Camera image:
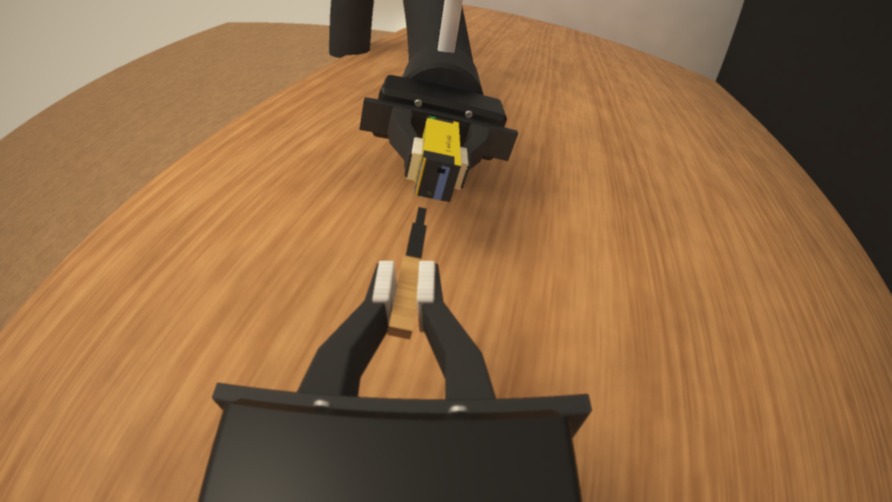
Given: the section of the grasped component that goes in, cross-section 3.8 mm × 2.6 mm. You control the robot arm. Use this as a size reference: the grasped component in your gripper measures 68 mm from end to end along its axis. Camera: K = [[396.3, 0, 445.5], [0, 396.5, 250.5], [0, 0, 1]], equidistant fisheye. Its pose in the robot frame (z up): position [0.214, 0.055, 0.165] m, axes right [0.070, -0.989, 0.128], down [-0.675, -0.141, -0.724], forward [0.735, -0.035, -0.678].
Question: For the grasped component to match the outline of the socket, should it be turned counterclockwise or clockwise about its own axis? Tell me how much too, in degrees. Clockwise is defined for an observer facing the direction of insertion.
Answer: Unclear from this view: probably between 5° clockwise and 32° counterclockwise. A closer look or another angle would help.

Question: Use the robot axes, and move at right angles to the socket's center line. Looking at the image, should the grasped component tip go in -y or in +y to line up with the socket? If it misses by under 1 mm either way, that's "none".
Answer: -y

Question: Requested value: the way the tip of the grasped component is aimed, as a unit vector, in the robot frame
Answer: [1.00, 0.00, -0.02]

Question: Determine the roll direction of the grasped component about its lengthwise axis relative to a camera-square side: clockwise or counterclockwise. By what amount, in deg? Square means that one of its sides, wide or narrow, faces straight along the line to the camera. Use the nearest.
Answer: Hard to tell from this view: probably between 29° clockwise and 7° counterclockwise. A closer look or another angle would help.

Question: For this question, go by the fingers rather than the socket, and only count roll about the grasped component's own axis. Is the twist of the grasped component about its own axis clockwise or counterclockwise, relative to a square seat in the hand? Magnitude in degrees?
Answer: Hard to tell from this view: somewhere between 36° clockwise and 0°. I'd look again from closer, or from another side.

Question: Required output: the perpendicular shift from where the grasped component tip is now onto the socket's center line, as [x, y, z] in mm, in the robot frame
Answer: [0.6, -7.9, 3.2]

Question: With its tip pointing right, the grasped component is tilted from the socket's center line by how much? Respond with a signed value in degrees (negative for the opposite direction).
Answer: 3

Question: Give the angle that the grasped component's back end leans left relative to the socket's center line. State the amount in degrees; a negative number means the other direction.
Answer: 3

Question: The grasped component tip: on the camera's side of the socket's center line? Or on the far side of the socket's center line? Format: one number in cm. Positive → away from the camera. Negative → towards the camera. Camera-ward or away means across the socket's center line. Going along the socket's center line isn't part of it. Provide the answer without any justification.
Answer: 0.28

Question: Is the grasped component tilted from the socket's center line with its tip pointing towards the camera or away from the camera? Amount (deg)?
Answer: 0°

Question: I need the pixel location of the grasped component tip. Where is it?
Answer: (422, 209)

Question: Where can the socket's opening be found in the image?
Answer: (441, 170)

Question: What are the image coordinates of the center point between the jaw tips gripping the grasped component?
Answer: (408, 277)

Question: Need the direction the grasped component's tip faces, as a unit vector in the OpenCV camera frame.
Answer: [0.06, -0.66, 0.75]

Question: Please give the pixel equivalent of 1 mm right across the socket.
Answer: 2.0

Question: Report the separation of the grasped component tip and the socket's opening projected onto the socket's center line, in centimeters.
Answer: 3.10

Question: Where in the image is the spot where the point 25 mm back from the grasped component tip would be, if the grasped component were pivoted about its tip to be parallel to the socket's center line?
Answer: (419, 246)

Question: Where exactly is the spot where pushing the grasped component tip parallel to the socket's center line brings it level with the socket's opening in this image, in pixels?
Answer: (425, 174)
